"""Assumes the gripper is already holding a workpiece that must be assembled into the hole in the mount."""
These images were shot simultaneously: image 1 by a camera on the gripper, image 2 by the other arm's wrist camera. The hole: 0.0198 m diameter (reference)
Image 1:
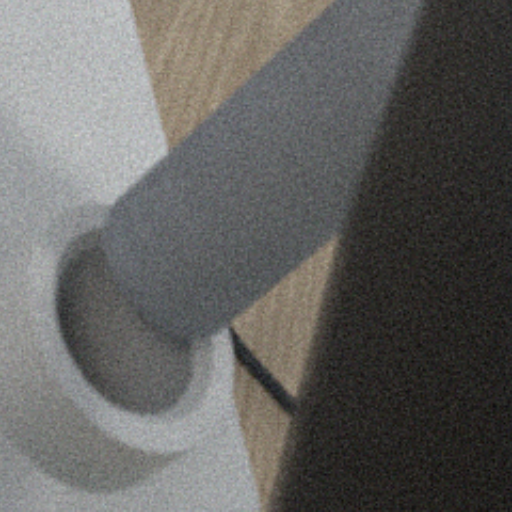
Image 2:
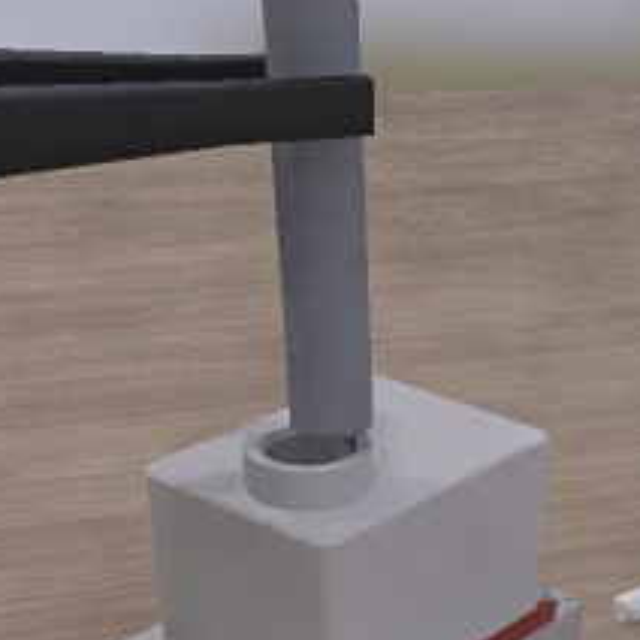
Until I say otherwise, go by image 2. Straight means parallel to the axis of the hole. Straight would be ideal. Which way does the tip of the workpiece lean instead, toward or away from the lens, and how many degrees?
Toward the lens, 4°
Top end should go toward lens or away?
toward
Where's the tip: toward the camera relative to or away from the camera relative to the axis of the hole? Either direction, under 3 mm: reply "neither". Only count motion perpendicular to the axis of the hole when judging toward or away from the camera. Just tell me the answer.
neither
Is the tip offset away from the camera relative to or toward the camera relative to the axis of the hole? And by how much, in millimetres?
Away, 2 mm
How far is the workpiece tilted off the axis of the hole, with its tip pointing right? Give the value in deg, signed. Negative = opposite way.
1
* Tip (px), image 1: (163, 268)
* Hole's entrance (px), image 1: (136, 321)
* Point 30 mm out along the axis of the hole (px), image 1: (327, 183)
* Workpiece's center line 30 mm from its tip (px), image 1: (336, 119)
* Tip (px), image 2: (332, 429)
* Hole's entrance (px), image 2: (307, 444)
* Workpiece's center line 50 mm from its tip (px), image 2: (320, 198)
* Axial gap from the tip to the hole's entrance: 3 mm
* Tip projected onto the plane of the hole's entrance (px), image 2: (332, 441)
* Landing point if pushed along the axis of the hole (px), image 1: (146, 281)
